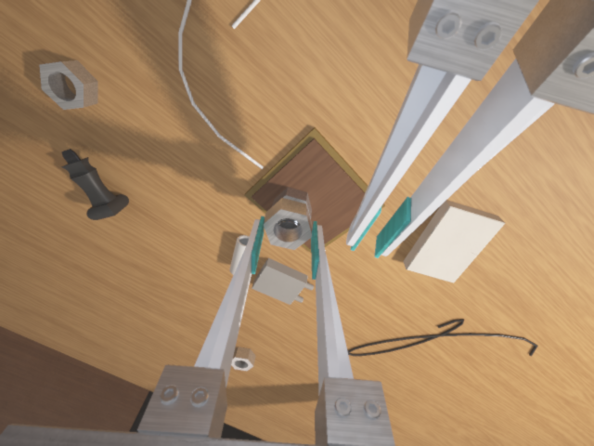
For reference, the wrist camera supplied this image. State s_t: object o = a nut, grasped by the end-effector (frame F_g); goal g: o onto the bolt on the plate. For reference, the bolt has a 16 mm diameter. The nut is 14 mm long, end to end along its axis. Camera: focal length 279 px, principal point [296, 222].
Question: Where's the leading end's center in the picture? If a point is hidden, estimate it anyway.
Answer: [289, 218]
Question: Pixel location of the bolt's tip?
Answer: [287, 231]
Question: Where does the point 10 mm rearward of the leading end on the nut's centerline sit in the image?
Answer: [288, 227]
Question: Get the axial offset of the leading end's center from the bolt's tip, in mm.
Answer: 2.5 mm
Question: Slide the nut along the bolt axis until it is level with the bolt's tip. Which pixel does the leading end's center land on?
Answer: [289, 215]
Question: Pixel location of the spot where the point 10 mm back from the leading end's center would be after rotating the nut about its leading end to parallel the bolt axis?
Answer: [287, 227]
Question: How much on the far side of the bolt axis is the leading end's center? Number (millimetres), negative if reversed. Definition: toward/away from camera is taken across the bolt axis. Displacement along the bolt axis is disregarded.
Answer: -12.1
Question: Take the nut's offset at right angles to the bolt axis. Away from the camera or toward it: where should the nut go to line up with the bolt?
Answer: Away from it
